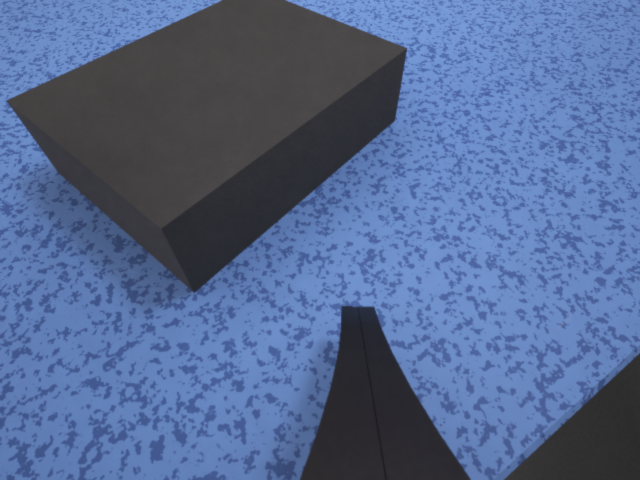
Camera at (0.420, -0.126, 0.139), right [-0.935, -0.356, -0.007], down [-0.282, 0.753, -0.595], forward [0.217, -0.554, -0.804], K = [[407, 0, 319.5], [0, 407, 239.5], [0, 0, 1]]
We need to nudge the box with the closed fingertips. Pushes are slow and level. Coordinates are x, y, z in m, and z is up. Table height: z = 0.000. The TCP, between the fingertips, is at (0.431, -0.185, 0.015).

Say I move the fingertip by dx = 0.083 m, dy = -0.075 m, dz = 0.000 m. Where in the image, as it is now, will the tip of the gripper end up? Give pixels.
(238, 127)

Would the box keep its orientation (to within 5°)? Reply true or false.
true

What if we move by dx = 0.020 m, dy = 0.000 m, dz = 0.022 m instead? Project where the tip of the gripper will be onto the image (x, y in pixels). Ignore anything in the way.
(299, 264)

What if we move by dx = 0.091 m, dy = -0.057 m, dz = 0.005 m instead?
(202, 137)
